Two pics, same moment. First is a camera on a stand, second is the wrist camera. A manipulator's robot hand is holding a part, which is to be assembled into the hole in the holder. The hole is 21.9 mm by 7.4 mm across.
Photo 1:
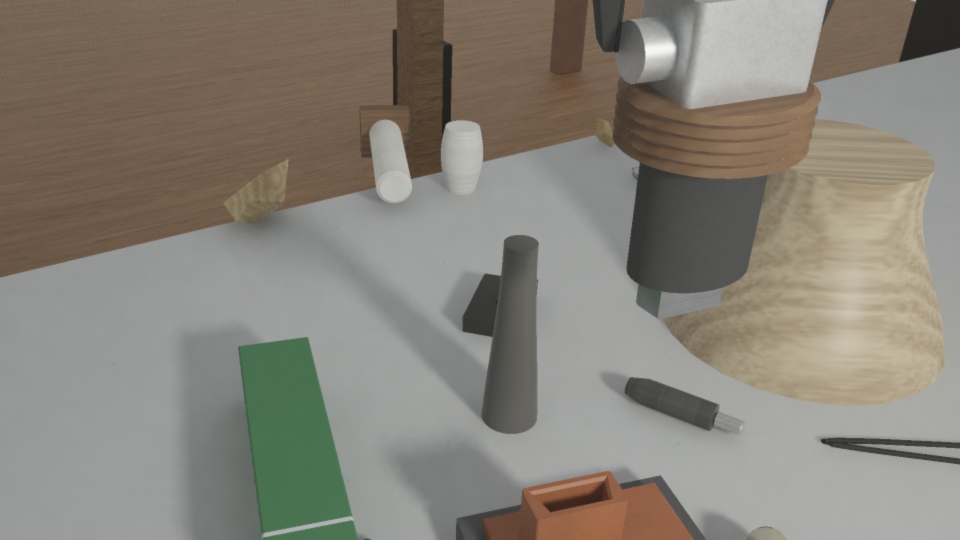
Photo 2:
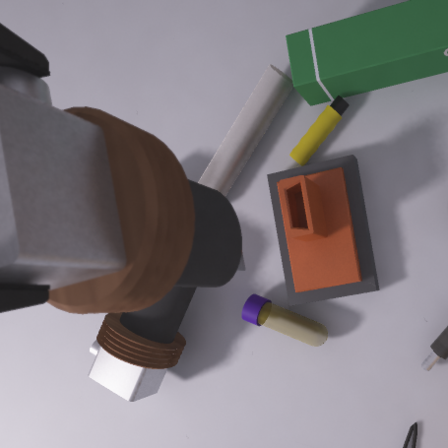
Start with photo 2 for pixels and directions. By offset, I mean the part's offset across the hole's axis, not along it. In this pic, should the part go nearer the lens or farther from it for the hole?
Farther

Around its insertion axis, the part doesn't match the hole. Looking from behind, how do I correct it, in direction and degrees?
Clockwise by 3°

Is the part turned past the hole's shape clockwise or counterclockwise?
counterclockwise

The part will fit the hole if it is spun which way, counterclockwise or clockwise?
clockwise

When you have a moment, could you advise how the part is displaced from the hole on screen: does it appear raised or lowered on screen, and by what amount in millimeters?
Lowered, 20.4 mm

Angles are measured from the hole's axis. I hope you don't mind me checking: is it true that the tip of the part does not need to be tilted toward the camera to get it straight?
Yes

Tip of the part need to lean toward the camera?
No
